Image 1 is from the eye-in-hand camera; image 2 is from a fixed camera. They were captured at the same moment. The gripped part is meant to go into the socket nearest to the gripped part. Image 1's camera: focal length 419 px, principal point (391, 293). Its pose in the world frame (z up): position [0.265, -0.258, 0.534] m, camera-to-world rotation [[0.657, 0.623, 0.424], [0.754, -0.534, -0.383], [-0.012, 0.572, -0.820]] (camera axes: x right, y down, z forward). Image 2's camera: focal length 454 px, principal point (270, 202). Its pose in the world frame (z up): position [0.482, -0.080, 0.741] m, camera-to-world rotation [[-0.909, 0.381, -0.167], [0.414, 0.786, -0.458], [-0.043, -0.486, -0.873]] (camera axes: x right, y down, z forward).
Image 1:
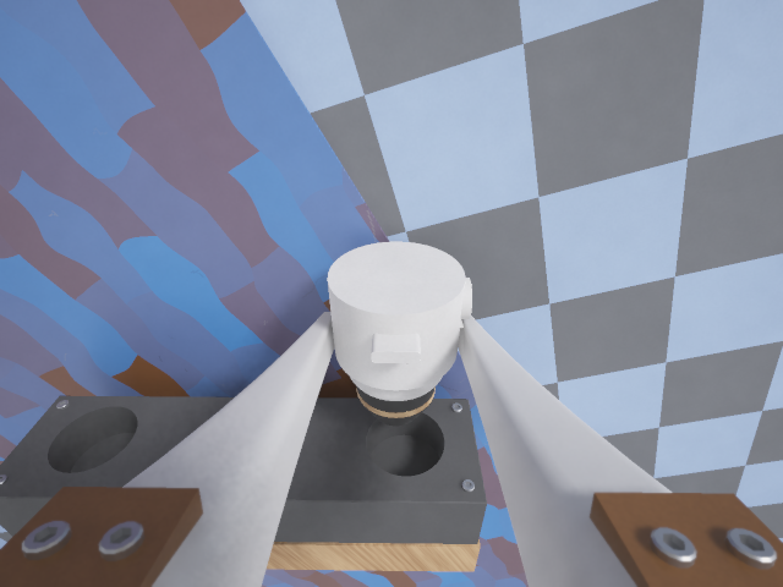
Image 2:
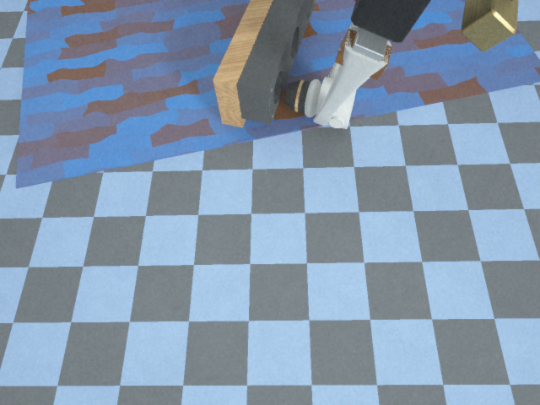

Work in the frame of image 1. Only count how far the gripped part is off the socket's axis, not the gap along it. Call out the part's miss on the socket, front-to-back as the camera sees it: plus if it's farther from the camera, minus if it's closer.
+9.6 mm
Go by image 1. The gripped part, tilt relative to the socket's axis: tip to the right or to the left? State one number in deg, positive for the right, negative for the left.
0
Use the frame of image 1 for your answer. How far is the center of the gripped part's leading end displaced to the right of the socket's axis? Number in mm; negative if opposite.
-3.7
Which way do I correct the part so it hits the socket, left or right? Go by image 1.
right
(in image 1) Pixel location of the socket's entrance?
(405, 439)
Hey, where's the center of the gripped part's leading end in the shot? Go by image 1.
(395, 406)
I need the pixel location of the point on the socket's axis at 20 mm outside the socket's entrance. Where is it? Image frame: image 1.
(406, 403)
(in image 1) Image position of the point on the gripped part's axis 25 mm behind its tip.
(396, 357)
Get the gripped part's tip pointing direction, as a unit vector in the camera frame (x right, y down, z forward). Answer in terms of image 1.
[0.00, 0.82, 0.57]
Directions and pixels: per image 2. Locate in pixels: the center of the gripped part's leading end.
(287, 93)
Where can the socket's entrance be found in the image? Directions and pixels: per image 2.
(278, 87)
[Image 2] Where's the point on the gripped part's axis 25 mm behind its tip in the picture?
(314, 98)
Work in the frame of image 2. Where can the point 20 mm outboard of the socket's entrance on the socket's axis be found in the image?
(300, 91)
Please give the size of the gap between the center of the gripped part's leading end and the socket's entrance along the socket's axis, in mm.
7.3
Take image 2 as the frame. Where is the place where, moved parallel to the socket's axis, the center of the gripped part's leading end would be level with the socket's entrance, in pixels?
(279, 92)
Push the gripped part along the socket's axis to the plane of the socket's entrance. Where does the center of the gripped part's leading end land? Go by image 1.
(395, 418)
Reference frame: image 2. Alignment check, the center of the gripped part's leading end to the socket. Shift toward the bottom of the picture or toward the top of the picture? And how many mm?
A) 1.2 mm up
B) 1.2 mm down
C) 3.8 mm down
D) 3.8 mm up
D
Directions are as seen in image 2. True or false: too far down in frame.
True
